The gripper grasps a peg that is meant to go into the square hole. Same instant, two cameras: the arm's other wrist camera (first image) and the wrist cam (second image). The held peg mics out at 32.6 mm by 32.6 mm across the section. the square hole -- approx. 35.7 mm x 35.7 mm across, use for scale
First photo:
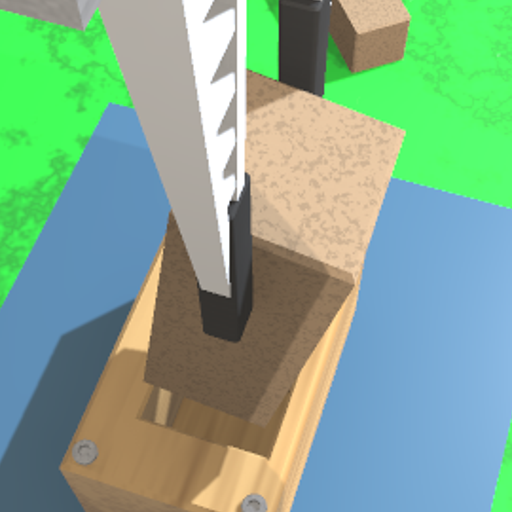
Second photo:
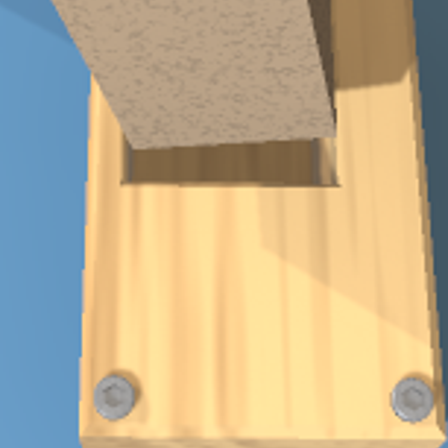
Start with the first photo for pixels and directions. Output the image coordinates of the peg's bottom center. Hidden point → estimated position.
(225, 349)
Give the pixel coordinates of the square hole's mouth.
(225, 377)
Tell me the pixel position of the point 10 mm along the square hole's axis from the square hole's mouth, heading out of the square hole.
(223, 362)
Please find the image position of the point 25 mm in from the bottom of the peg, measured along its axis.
(238, 313)
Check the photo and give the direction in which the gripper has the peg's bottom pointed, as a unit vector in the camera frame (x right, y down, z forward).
[-0.17, 0.37, 0.92]
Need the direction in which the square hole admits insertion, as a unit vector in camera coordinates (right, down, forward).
[0.00, 0.46, 0.89]
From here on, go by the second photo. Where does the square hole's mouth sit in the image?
(231, 83)
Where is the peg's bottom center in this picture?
(233, 53)
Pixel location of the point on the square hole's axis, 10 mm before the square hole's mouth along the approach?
(233, 60)
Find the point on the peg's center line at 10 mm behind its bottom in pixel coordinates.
(224, 26)
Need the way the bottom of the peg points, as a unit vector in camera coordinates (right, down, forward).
[0.19, 0.49, 0.85]
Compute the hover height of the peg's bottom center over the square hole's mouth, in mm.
15.4
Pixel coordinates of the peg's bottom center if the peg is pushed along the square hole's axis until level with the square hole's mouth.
(229, 89)
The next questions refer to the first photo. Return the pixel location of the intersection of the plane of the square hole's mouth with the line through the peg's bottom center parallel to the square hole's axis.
(227, 374)
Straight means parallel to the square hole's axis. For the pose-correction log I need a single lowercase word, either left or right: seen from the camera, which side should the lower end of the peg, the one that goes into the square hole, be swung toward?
right
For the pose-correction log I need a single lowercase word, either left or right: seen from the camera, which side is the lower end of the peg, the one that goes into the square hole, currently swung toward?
left
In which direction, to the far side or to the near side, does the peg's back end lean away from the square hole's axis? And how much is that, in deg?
7° to the near side
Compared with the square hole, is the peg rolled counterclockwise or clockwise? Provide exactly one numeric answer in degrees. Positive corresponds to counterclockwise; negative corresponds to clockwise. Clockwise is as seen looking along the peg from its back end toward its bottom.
0
